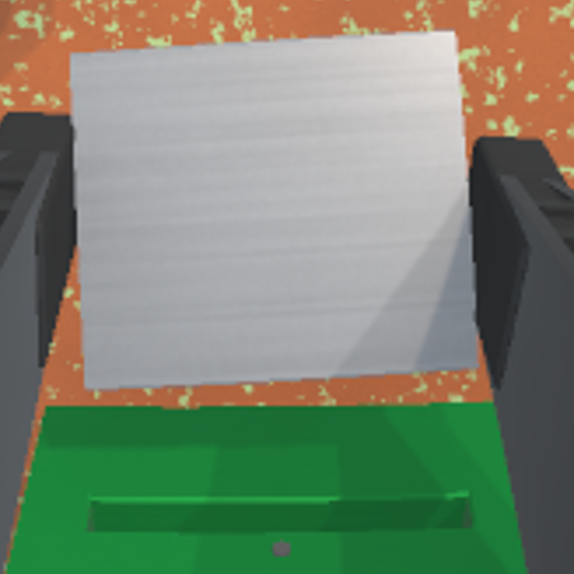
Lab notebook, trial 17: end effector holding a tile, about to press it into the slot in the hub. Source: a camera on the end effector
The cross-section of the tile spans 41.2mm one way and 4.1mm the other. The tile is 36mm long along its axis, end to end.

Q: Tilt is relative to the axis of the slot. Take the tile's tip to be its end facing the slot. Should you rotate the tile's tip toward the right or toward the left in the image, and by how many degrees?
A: Toward the left, 4°
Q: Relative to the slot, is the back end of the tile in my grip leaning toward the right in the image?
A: No
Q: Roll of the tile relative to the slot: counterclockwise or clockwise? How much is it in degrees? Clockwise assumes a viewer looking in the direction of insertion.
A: 0°
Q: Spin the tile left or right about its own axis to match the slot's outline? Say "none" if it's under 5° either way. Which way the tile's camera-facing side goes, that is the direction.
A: none
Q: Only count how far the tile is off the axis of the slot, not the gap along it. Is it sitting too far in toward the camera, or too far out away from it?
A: Too far out away from it
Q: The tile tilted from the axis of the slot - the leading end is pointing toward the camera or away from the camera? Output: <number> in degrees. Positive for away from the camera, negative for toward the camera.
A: -30
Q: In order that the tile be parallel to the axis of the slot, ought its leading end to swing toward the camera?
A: no
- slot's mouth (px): [280, 514]
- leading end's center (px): [282, 380]
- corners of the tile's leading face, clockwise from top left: [85, 390], [90, 387], [471, 365], [478, 368]
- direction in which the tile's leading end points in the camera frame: [0.05, 0.99, -0.09]
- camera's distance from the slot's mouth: 12.9 cm
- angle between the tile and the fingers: 121°
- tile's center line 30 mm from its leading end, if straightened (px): [284, 115]
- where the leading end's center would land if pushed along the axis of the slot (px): [279, 487]
